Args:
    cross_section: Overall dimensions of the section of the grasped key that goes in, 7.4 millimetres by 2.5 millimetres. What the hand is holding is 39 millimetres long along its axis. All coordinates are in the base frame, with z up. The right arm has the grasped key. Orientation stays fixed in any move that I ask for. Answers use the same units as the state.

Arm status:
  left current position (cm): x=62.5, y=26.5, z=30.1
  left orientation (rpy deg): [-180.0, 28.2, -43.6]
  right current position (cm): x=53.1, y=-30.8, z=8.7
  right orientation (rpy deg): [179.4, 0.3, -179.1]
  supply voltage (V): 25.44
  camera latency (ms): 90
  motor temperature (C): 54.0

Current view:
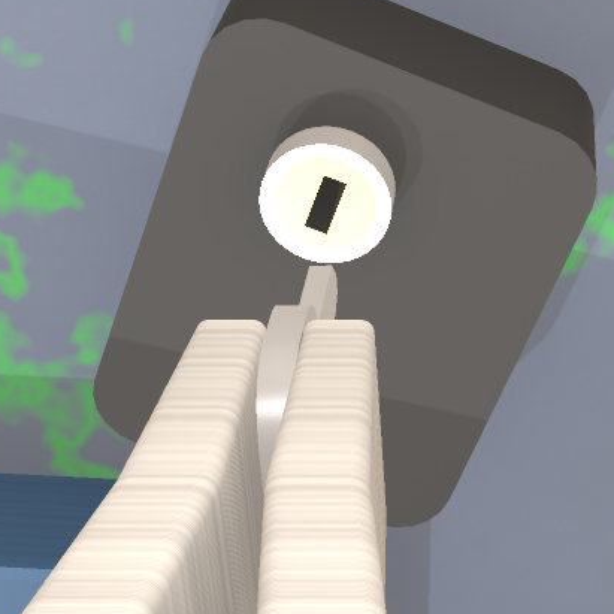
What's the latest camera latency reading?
90 ms
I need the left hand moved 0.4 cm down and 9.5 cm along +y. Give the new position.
x=62.5, y=36.0, z=29.7
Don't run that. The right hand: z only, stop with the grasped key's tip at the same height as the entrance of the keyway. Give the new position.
x=53.1, y=-30.8, z=5.7
